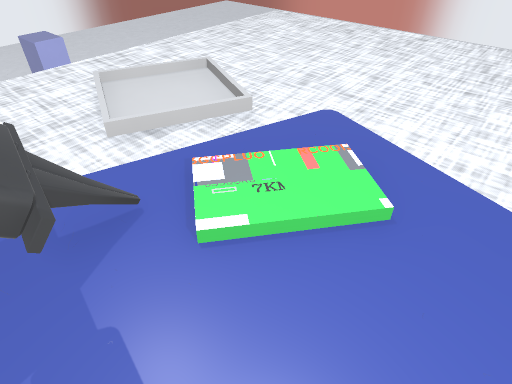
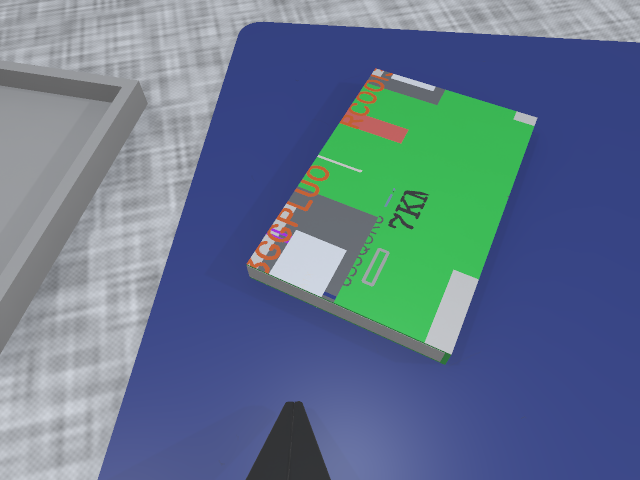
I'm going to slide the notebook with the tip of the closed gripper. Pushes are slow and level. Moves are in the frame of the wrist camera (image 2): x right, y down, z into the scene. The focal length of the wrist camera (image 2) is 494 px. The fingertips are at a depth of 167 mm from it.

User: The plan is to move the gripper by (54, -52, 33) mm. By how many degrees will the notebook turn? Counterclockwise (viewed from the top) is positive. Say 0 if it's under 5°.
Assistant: 15

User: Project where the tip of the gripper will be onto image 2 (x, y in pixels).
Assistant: (433, 250)

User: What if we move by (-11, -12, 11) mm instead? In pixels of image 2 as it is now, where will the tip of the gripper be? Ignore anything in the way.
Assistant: (265, 361)

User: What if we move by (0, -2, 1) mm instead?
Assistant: (294, 398)

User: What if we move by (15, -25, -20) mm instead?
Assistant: (341, 345)
